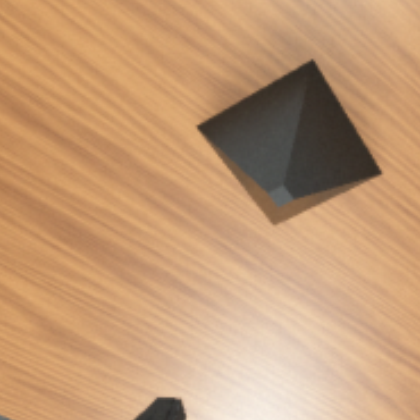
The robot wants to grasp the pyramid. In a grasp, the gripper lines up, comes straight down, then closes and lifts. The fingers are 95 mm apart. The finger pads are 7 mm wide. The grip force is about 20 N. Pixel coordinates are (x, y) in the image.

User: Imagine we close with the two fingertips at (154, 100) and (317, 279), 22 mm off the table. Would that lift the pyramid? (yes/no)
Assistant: no
